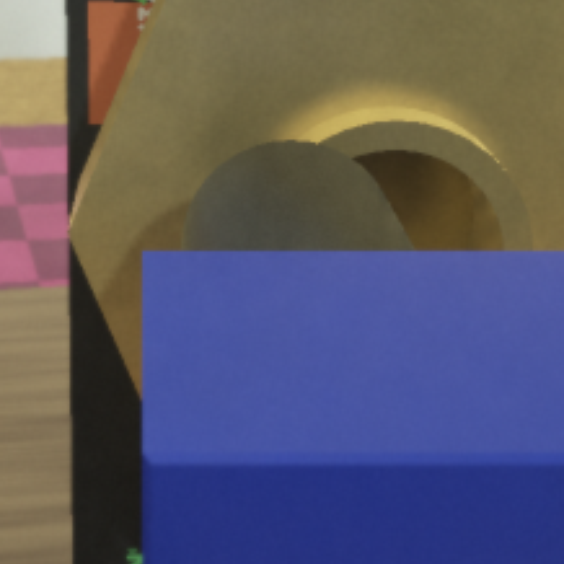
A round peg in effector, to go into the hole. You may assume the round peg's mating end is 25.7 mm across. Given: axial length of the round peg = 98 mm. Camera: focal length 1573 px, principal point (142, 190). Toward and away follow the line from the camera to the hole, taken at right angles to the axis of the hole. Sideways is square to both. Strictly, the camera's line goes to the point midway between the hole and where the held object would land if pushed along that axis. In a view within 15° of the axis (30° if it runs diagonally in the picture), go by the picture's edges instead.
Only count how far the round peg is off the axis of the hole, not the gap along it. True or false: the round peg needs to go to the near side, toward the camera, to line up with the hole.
False
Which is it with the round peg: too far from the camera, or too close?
Too close to the camera, 10.7 mm.
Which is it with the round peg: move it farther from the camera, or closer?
Move it farther from the camera, 10.7 mm.
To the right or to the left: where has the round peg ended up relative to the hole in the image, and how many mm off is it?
To the left, 11.5 mm
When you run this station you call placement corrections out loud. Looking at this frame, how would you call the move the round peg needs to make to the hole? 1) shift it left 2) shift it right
2
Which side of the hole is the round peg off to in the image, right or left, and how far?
Left, 11.5 mm
